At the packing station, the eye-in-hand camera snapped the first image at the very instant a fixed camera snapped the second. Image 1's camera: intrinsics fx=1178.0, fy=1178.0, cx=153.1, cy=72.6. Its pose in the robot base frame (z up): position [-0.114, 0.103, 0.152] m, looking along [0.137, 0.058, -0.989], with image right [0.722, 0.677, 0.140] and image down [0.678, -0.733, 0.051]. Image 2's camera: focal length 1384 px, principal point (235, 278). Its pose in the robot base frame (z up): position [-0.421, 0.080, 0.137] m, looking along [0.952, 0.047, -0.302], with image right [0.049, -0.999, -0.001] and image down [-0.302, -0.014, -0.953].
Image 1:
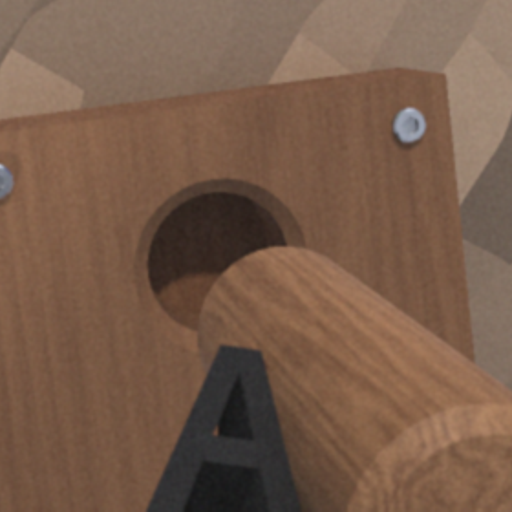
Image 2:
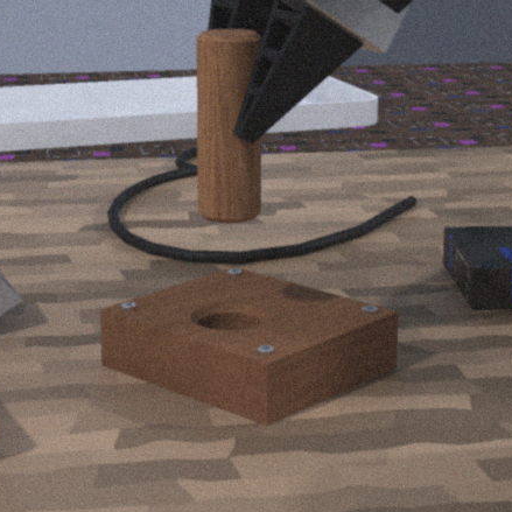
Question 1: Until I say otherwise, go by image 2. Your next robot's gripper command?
It's lined up and straight, so guide it straight in.
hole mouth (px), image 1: (221, 266)
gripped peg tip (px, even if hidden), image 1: (279, 328)
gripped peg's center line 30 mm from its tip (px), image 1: (384, 442)
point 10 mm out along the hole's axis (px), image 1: (239, 286)
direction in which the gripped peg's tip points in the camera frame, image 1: [-0.14, -0.05, 0.99]
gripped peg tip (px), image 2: (229, 216)
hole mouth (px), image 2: (229, 316)
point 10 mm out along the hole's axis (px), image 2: (229, 280)
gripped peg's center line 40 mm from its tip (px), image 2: (229, 62)
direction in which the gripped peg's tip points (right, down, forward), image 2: [0.00, 0.95, 0.30]
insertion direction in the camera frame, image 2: [0.00, 0.95, 0.30]
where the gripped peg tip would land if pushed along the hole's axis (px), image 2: (229, 316)
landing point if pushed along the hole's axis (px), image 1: (221, 266)
